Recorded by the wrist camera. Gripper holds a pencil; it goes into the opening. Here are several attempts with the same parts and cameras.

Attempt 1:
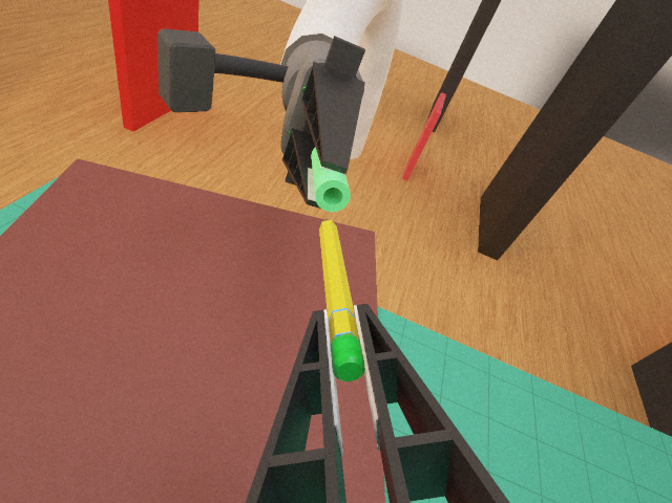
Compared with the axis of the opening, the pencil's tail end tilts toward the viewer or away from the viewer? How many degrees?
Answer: 9.0° toward
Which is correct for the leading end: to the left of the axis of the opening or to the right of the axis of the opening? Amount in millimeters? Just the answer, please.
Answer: 5.0 mm left
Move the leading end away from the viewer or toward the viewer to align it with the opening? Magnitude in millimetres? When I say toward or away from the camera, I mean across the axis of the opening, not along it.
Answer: 7.4 mm toward
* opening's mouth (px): [332, 196]

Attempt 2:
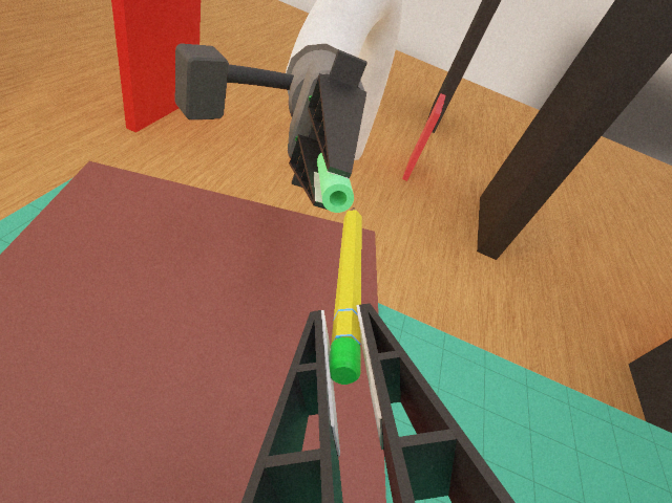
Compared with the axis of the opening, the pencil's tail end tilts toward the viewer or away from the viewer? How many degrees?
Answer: 6.9° toward
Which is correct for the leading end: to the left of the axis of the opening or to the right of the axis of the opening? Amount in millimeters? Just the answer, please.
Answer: 6.8 mm right
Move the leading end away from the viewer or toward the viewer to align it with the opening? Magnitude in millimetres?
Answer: 6.9 mm away
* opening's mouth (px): [338, 198]

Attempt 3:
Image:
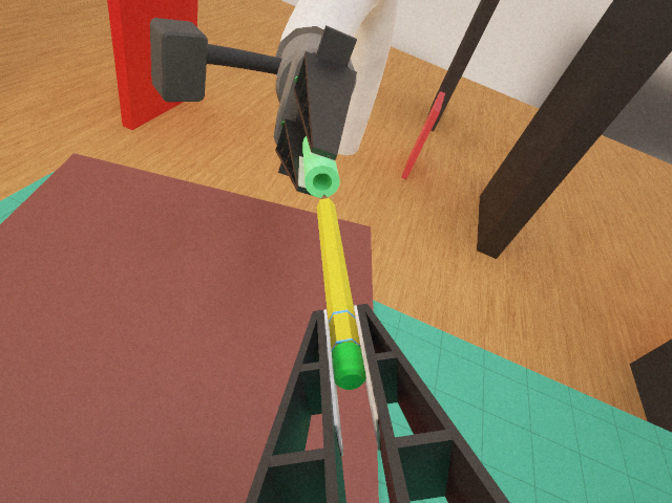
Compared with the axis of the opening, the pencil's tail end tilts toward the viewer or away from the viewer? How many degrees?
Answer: 0.0°
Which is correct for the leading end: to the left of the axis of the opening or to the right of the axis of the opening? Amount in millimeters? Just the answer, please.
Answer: 0.0 mm
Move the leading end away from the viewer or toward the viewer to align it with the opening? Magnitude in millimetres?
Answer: 0.0 mm
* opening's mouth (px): [322, 182]

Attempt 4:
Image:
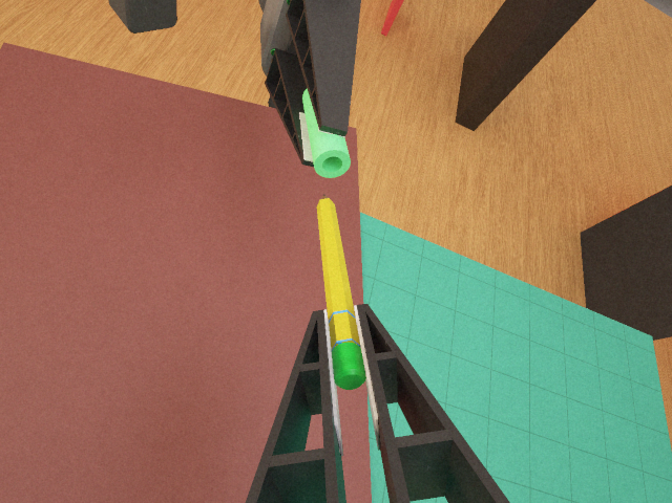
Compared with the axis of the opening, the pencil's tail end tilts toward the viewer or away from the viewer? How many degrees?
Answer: 20.8° toward
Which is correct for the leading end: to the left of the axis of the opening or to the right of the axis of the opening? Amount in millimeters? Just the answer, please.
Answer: 6.9 mm left
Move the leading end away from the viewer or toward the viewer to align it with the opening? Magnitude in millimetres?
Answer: 6.2 mm toward
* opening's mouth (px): [332, 164]

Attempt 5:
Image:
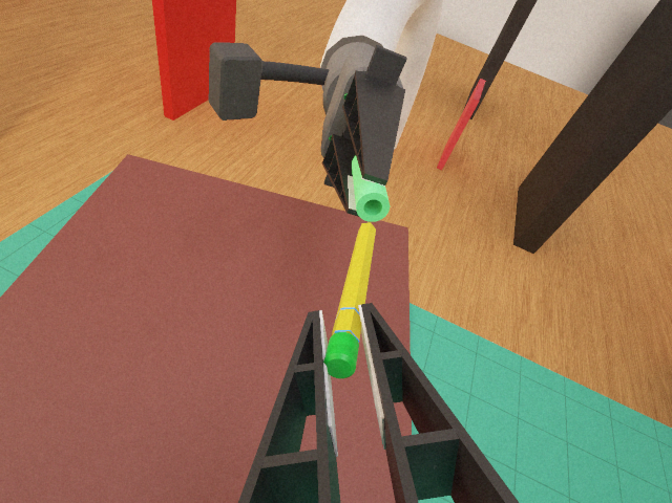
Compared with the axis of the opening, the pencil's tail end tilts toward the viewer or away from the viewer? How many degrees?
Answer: 13.6° toward
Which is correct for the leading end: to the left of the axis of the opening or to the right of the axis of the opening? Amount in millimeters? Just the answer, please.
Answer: 3.4 mm left
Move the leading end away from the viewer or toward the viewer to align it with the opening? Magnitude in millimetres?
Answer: 1.2 mm away
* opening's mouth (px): [373, 207]
